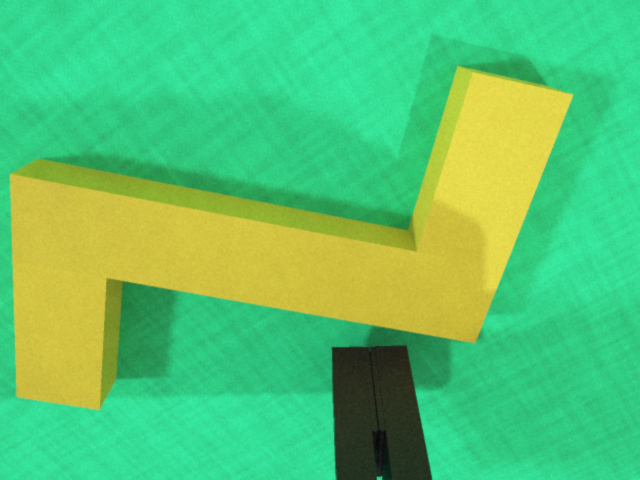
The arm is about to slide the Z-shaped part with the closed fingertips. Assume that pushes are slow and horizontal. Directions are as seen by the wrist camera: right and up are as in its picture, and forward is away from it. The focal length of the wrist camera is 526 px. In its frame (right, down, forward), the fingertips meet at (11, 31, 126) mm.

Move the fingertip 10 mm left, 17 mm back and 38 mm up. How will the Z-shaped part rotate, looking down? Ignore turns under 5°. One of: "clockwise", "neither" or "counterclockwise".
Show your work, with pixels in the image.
The push goes from (368, 370) to (325, 206).
In the image, it goes mostly up.
The center of mass is at (262, 253).
The push's line passes right of the center of mass.
Pushing up, right of the center of mass, turns it counterclockwise.
Answer: counterclockwise
